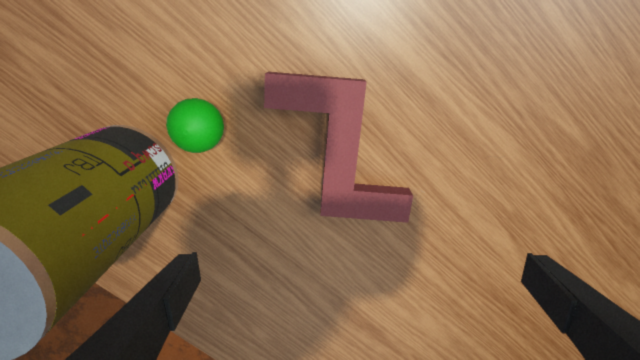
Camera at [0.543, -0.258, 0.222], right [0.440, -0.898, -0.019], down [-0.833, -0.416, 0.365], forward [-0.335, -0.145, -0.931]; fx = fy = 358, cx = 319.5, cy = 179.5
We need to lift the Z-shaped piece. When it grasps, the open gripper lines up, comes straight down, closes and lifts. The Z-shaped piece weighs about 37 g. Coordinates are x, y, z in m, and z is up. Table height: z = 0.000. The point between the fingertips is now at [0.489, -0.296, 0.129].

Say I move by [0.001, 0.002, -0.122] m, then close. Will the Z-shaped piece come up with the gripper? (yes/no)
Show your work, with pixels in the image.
Open fingertips: [261, 148] and [421, 148]
Their height above the table: 0.006 m
Way in: clear.
The fingers overlap it by 0.007 m from their tips.
Width at the pads: 0.020 m
Once gripped, the pads press on it about 5° from head-on.
Weight: about 37 g
Center of mass: [341, 150], 0.001 m horizontally from the middle of where it's gripped
The pads can hold that.
Answer: yes

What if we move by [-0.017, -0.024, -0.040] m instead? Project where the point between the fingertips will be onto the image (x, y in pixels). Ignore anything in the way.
[382, 262]

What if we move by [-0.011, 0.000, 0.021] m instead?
[347, 345]

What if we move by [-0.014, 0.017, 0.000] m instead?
[290, 280]

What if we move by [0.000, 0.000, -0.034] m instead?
[352, 215]

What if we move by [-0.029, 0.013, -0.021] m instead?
[290, 278]

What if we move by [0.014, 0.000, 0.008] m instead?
[386, 246]

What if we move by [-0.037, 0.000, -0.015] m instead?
[310, 316]

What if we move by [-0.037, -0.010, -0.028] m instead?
[331, 303]
